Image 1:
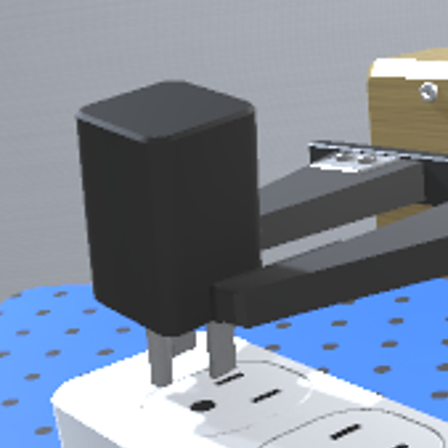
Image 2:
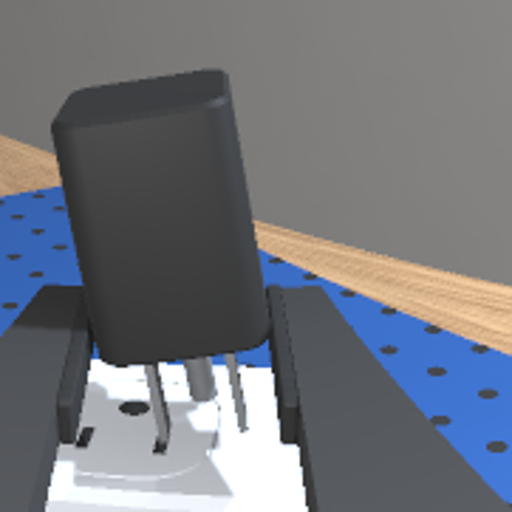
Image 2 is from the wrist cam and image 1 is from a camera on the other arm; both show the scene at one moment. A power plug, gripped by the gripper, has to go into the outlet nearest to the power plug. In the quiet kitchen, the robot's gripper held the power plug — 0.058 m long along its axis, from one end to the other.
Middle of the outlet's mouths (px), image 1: (226, 396)
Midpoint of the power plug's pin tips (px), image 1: (184, 372)
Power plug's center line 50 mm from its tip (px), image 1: (167, 145)
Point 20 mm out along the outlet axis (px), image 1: (213, 303)
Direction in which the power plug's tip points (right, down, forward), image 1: [0.00, 0.91, 0.41]
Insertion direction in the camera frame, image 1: [0.09, 0.95, 0.30]
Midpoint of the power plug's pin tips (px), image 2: (204, 414)
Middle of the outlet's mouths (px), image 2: (128, 424)
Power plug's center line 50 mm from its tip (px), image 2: (151, 141)
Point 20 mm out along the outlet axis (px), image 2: (123, 325)
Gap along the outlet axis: 2.2 mm
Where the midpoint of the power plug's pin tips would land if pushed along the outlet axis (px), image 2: (204, 424)
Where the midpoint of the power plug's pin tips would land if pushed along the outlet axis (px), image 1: (185, 381)
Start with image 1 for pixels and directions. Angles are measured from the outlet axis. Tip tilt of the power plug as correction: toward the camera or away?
As correction, the tip should be tilted 8° toward the camera.
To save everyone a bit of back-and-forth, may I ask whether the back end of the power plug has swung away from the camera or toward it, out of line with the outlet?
Toward
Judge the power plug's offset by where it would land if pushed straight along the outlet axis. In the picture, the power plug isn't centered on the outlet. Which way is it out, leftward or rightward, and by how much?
Leftward, 7.8 mm
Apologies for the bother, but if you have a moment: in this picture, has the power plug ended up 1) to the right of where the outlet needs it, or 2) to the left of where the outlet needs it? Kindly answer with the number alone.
2
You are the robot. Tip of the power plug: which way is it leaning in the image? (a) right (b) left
b
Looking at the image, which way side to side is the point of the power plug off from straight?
Left
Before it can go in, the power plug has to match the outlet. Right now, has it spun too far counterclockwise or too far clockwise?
counterclockwise
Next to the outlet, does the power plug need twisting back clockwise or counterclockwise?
clockwise
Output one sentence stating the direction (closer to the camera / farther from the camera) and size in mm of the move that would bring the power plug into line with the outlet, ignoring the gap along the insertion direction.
Move it 10.1 mm closer to the camera.
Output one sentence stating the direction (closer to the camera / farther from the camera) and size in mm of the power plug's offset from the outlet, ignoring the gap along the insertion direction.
The power plug is 10.1 mm farther from the camera.
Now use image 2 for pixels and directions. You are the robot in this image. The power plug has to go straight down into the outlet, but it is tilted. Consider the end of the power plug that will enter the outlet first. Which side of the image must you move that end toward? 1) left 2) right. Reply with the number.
1
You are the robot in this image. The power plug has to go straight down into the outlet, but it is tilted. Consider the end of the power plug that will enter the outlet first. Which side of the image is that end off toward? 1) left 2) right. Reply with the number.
2
